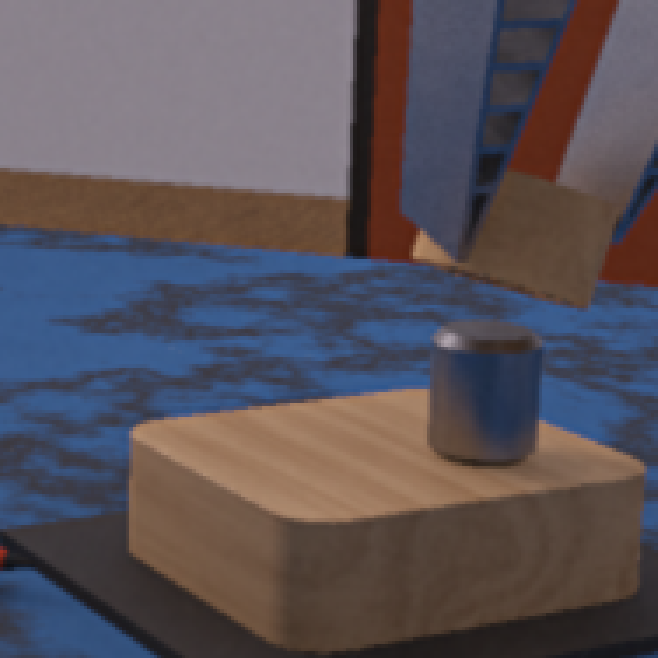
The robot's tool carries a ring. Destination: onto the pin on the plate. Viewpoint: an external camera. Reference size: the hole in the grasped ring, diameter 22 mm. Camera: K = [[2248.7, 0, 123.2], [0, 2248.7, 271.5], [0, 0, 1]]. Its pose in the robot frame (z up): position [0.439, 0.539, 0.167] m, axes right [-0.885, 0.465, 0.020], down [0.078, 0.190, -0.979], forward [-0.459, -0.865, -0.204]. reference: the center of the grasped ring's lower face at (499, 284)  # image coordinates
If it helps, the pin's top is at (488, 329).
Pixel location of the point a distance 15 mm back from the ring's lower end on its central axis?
(524, 203)
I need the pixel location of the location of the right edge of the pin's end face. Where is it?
(533, 332)
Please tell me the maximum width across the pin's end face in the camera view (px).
89 px
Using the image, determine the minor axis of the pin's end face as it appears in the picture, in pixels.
20 px
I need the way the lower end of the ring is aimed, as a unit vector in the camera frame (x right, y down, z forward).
[-0.29, 0.96, 0.00]
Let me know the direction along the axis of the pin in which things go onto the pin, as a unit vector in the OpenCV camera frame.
[-0.02, 0.98, 0.20]
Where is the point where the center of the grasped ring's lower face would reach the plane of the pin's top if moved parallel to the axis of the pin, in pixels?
(496, 332)
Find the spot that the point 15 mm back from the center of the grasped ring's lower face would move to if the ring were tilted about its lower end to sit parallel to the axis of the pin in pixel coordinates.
(503, 201)
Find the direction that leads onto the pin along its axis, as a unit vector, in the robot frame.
[0.00, 0.00, -1.00]
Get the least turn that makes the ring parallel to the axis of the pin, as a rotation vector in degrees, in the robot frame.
[-3, 19, 0]
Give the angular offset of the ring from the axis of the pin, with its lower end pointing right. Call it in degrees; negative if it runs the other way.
-14
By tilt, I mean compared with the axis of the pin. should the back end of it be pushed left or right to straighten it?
left
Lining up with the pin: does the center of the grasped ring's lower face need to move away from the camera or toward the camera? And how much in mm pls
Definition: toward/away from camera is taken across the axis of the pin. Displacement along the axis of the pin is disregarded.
Hard to tell from this view: somewhere between 9.0 mm toward and 3.0 mm away. A closer look or another angle would help.
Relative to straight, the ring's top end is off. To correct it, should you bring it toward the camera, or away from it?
toward
